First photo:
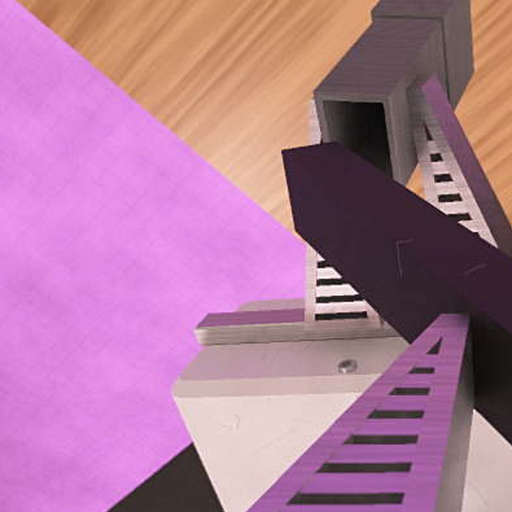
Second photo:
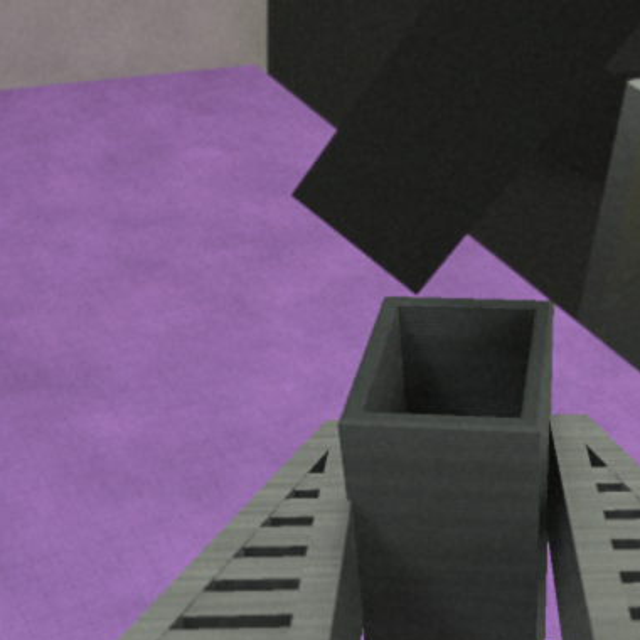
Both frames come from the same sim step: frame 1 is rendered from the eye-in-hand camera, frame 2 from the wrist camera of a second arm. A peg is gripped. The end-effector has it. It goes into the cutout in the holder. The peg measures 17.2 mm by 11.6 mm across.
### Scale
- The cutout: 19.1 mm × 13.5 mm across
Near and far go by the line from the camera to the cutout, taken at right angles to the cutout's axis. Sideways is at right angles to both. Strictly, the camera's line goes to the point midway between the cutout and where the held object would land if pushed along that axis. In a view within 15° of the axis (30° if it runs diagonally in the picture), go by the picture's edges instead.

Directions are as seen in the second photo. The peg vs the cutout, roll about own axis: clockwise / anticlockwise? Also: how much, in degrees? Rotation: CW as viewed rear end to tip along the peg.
clockwise, 2°
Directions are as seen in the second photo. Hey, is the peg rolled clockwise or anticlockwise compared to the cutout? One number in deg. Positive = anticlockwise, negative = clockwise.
-2
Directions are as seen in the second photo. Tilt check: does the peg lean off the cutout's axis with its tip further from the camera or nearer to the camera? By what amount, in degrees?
nearer, 1°
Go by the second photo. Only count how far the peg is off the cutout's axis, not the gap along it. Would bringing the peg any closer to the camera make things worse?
Yes
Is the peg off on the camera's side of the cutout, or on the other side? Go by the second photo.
the camera's side
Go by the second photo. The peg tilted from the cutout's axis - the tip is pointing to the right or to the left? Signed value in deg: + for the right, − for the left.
-40
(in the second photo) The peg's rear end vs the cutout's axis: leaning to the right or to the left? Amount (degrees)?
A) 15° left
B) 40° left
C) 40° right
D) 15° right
C
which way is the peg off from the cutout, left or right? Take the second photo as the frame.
left
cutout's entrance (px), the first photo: [358, 144]
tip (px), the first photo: [315, 186]
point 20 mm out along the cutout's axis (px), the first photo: [329, 187]
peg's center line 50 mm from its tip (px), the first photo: [415, 268]
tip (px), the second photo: [374, 216]
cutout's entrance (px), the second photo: [454, 354]
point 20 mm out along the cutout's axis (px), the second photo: [445, 134]
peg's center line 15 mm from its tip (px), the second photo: [492, 61]
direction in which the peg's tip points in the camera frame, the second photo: [-0.62, 0.65, 0.44]
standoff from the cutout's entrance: 14 mm
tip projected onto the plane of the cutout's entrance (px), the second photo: [387, 369]
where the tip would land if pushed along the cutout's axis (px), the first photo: [336, 155]
